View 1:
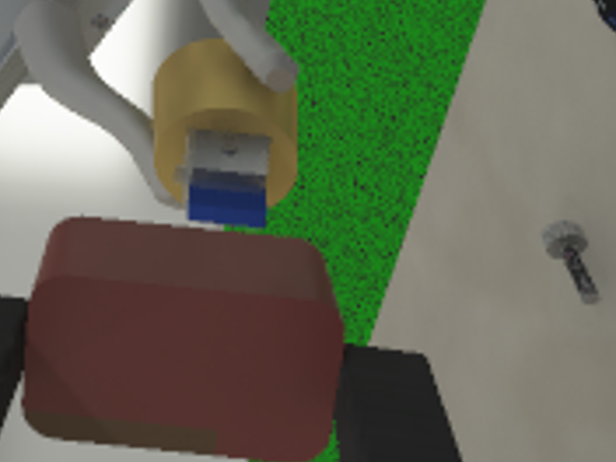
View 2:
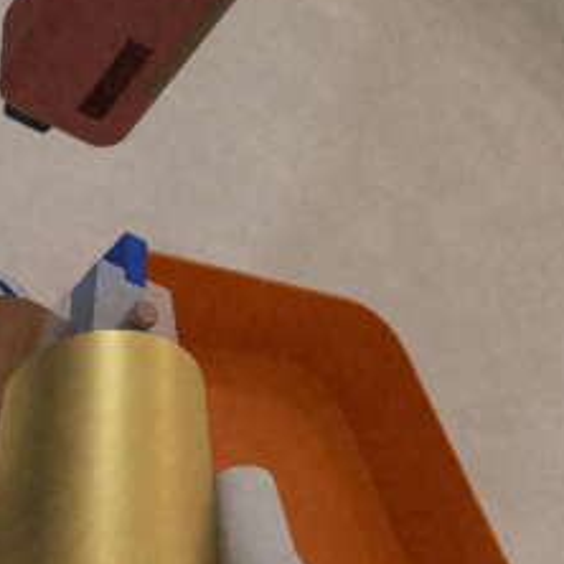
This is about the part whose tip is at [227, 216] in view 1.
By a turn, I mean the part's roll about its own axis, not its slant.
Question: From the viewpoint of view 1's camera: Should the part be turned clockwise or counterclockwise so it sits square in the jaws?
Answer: clockwise
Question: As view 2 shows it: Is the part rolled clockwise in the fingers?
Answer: yes
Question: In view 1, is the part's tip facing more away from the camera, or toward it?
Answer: toward
